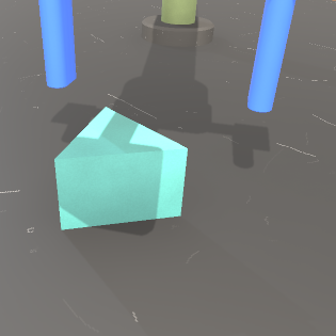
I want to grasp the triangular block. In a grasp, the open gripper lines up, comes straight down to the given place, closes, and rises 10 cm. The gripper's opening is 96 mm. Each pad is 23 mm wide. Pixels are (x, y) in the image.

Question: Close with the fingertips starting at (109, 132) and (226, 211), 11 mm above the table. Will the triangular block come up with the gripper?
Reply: No.
